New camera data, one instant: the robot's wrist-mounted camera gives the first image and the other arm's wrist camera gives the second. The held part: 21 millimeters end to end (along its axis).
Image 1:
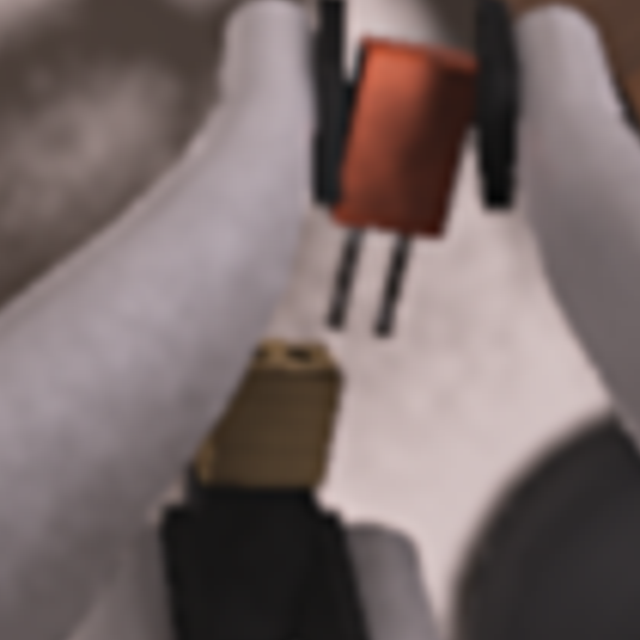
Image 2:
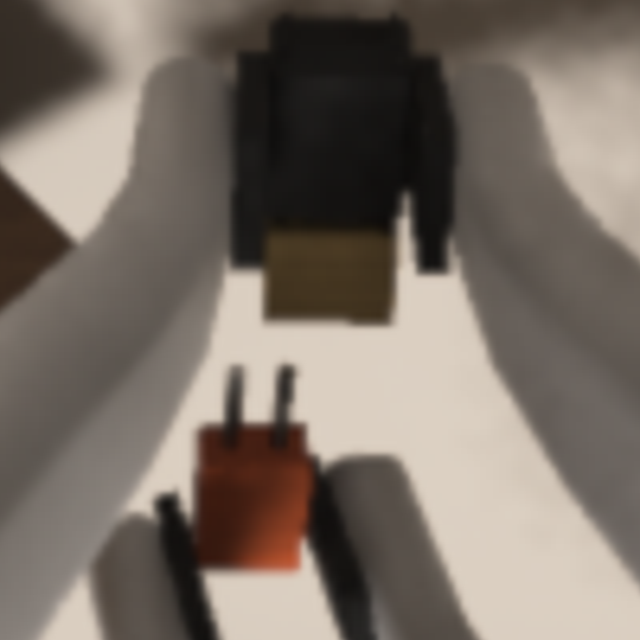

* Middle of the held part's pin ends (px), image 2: (261, 370)
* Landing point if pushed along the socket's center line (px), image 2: (262, 334)
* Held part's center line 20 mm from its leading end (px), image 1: (420, 57)
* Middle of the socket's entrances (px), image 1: (277, 353)
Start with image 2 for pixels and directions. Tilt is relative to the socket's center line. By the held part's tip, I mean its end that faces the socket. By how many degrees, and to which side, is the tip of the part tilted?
3° to the right
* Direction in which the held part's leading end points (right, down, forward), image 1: [-0.20, 0.95, 0.23]
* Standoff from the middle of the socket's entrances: 4 mm
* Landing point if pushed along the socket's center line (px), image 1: (349, 378)
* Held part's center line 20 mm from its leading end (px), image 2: (243, 547)
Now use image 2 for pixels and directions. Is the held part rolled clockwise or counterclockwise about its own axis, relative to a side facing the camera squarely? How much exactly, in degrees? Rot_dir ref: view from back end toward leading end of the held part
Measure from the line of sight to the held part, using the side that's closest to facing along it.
Can't tell exactly from this view: somewhere between 35° clockwise and 5° clockwise. I'd look again from closer, or from another side.
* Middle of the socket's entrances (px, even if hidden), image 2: (327, 299)
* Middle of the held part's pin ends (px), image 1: (358, 331)
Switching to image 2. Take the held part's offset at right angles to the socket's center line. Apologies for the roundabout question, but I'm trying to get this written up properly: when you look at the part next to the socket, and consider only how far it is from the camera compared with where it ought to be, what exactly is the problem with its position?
It's too close to the camera
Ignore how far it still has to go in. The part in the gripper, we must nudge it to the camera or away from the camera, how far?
Away from the camera, 4 mm.
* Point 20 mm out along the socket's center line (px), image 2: (317, 486)
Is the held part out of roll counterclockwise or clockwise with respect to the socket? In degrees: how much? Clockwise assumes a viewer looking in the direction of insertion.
Hard to tell from this view: probably between 19° clockwise and 11° counterclockwise. I'd look again from closer, or from another side.
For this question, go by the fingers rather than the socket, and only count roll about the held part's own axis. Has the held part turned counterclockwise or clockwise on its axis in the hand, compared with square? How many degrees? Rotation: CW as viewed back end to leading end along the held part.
Hard to tell from this view: probably between 18° clockwise and 13° counterclockwise. A closer look or another angle would help.
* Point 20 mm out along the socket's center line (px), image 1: (323, 85)
